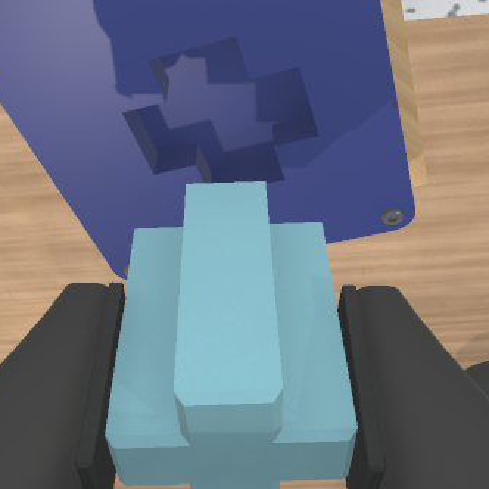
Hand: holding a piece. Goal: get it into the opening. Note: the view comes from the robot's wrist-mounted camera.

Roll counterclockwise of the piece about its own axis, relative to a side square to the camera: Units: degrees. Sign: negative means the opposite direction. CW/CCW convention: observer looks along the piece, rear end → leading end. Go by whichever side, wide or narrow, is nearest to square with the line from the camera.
1
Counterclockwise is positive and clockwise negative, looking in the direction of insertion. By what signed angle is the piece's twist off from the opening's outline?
-15°
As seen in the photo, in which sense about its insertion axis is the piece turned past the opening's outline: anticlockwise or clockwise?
clockwise
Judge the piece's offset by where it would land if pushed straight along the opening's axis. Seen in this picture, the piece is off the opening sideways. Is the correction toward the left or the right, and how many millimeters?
Toward the left, 2.1 mm
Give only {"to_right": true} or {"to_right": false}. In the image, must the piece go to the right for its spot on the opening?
{"to_right": false}
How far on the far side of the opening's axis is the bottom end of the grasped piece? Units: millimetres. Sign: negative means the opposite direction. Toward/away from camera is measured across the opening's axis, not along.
6.6
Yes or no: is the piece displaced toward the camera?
No
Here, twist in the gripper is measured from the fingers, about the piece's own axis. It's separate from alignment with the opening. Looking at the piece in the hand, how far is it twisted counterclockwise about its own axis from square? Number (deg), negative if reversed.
2
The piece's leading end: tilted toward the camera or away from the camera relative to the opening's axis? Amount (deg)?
away, 1°
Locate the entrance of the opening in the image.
[221, 124]
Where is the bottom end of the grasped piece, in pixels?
[229, 246]
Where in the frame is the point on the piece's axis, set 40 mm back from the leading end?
[232, 460]
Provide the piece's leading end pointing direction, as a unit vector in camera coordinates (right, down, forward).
[-0.02, -0.66, 0.76]
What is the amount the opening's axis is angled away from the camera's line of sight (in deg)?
37°
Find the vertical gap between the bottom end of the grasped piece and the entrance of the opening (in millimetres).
28.1 mm
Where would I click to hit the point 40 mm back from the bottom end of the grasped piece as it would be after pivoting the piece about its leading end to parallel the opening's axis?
[225, 463]
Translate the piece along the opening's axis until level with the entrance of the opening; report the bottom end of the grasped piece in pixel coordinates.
[230, 149]
